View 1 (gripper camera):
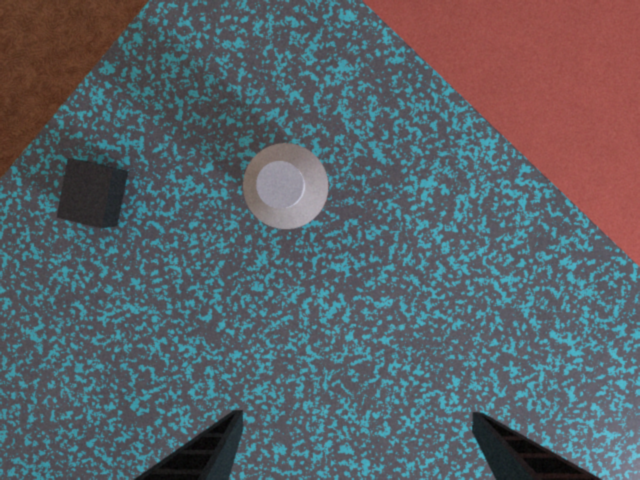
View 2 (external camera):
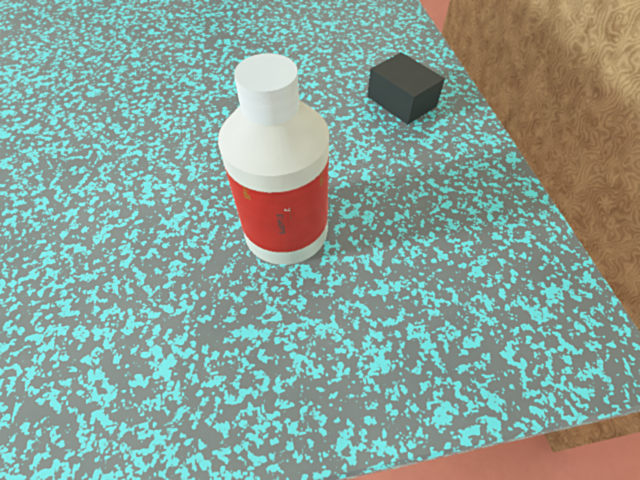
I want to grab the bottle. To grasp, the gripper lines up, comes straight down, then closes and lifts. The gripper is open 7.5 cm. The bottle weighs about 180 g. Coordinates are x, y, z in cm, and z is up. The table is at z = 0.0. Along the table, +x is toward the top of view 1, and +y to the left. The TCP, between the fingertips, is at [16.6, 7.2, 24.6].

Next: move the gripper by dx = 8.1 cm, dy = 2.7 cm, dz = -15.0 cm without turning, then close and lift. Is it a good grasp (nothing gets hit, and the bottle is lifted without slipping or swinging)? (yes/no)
yes

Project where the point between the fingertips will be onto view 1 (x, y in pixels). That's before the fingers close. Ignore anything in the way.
[300, 185]

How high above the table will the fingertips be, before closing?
9.7 cm
